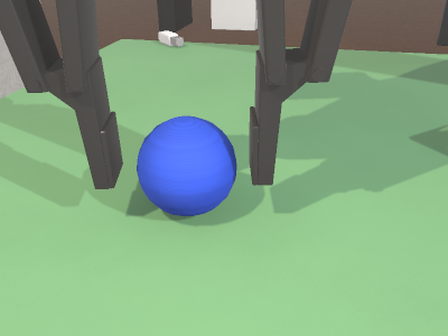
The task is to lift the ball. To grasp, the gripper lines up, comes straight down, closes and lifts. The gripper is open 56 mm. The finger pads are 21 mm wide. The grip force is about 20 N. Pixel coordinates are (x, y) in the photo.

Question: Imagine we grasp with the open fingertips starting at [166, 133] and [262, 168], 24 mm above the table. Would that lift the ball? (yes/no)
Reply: yes
